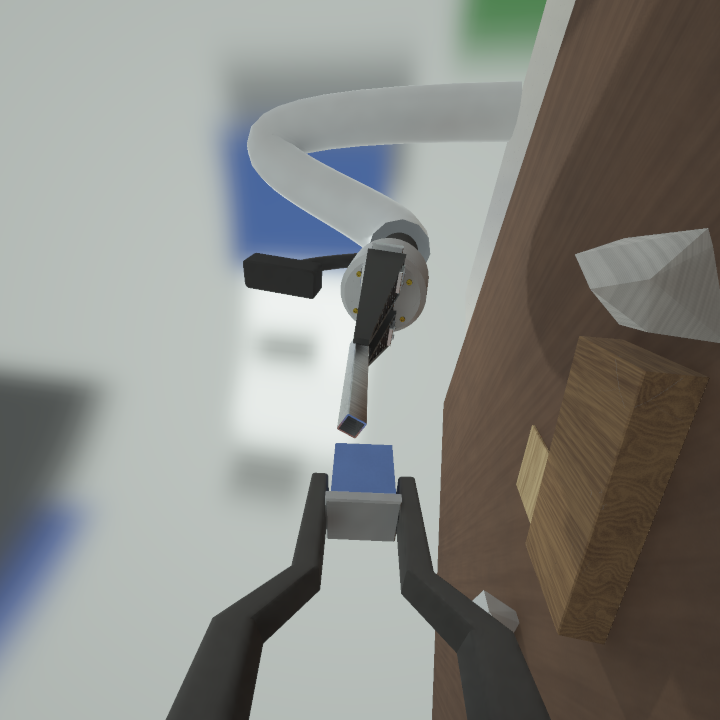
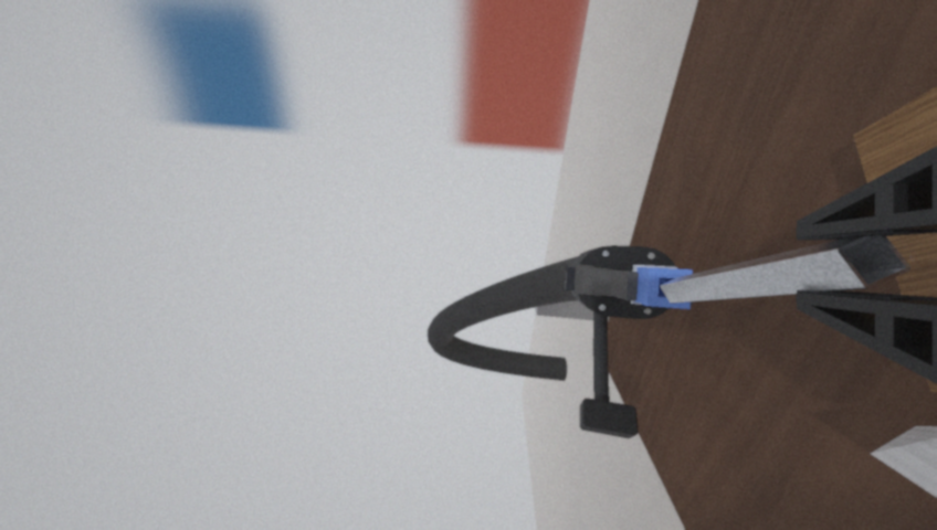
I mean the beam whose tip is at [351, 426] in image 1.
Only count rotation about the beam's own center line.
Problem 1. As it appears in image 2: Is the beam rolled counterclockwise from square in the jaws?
Yes
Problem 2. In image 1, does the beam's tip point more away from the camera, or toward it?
Toward
